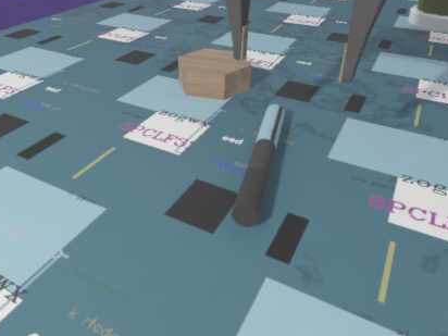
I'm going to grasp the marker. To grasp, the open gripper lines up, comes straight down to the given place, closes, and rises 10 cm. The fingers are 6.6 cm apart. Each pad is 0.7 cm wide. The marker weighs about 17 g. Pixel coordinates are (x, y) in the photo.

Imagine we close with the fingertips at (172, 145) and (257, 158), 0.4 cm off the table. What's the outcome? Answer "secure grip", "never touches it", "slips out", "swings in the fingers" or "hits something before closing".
hits something before closing
